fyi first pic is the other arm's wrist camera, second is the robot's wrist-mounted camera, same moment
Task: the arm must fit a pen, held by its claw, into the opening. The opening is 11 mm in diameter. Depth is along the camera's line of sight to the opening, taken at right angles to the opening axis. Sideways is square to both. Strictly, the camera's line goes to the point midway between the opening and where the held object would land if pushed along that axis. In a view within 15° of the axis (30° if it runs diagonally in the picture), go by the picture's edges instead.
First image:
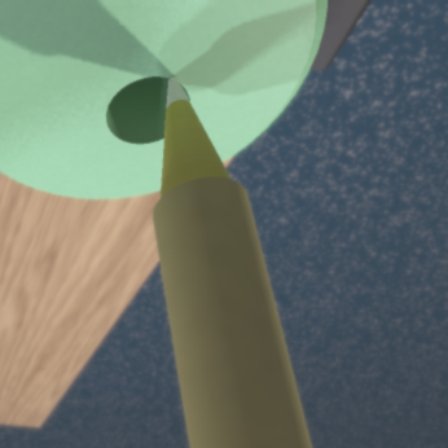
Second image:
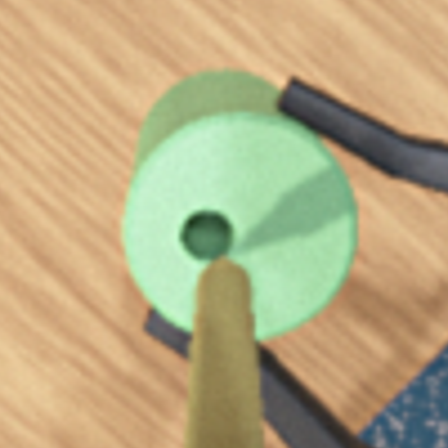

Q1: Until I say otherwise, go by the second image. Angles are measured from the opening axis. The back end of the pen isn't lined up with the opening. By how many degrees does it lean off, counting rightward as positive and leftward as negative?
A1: -2.4°
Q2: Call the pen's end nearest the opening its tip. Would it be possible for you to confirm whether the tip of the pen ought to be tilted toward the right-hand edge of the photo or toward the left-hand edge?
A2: It ought to be tilted toward the left-hand edge.
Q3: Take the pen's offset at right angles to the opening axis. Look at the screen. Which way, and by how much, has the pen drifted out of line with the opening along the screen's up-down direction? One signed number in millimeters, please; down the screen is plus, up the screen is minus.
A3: +4.4 mm
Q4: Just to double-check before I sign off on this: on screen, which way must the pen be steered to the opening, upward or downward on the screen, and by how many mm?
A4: Upward, 4.4 mm
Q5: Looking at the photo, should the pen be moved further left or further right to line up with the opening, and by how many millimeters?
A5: Further left, 3.3 mm
